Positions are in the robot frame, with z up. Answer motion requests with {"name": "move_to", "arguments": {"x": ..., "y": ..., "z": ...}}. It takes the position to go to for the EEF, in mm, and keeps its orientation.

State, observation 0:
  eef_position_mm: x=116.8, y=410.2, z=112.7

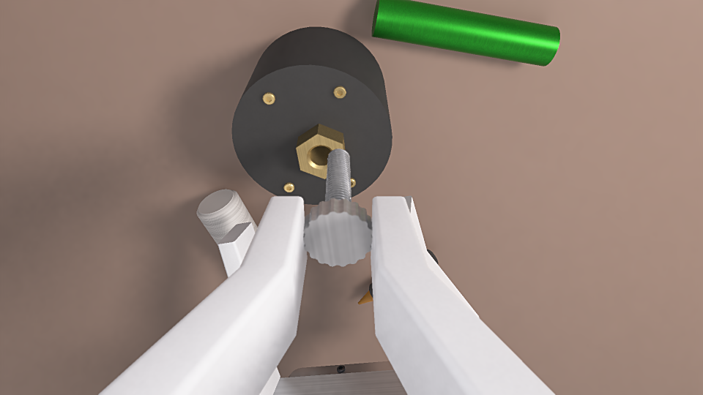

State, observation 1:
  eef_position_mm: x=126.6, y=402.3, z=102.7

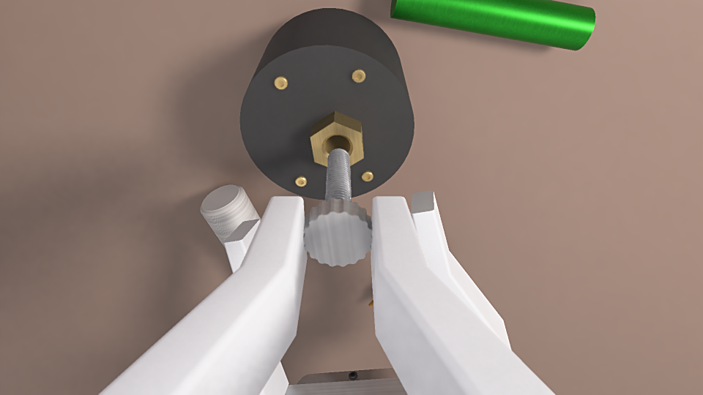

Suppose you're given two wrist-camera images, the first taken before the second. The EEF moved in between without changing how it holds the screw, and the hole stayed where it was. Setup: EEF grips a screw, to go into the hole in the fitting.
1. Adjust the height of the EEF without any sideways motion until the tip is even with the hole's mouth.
{"name": "move_to", "arguments": {"x": 126.6, "y": 402.3, "z": 95.9}}
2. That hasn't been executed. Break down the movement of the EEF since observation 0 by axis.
x=9.8, y=-7.9, z=-10.0
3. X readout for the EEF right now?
126.6
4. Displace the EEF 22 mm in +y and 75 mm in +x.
{"name": "move_to", "arguments": {"x": 201.6, "y": 424.3, "z": 102.7}}
